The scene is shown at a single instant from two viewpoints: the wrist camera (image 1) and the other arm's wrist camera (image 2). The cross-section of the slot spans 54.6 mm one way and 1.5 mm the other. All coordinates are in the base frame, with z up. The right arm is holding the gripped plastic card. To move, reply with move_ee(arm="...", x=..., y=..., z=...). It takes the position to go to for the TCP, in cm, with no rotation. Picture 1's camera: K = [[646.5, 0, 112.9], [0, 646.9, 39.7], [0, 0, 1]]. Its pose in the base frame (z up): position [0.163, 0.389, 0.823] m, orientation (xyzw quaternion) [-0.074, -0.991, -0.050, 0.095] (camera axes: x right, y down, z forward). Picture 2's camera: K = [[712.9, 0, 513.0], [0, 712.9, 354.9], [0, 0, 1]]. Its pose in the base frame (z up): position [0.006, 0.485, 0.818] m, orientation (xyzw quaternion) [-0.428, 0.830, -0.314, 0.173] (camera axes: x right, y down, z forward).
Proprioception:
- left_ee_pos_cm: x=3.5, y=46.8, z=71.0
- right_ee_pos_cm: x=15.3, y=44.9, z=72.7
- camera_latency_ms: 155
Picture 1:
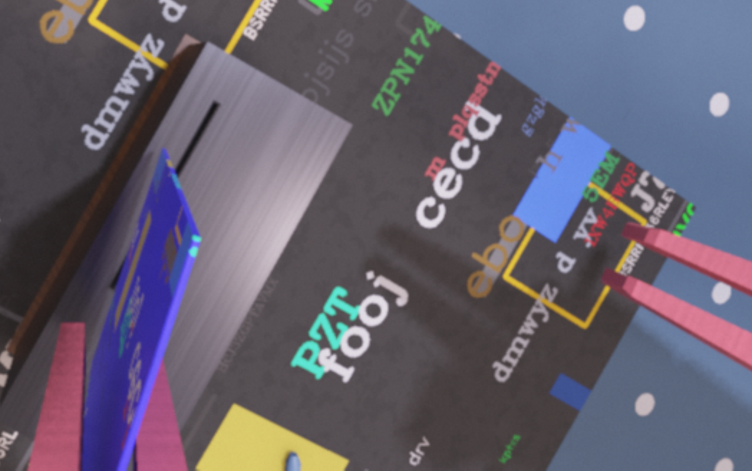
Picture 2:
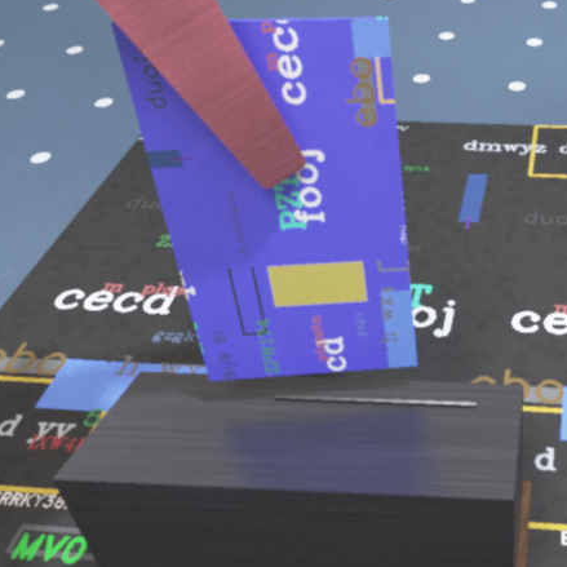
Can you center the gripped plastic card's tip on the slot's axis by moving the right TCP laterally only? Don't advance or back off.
move_ee(arm="right", x=14.2, y=43.8, z=72.7)
